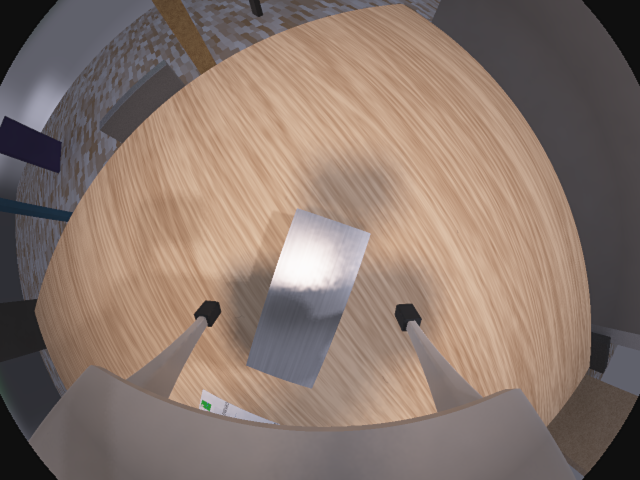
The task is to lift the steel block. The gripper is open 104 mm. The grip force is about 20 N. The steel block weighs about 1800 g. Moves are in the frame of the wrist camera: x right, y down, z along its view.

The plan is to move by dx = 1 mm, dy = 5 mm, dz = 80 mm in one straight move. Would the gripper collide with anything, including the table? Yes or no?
Yes

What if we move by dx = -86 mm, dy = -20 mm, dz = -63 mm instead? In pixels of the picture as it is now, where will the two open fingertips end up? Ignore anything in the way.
(57, 277) and (181, 308)

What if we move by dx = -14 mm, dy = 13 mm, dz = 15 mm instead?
(213, 317) and (366, 323)

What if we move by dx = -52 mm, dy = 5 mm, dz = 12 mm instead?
(168, 301) and (306, 313)

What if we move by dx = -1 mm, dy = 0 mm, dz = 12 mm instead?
(227, 301) and (387, 304)

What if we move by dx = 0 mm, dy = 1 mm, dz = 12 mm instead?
(228, 303) and (388, 306)
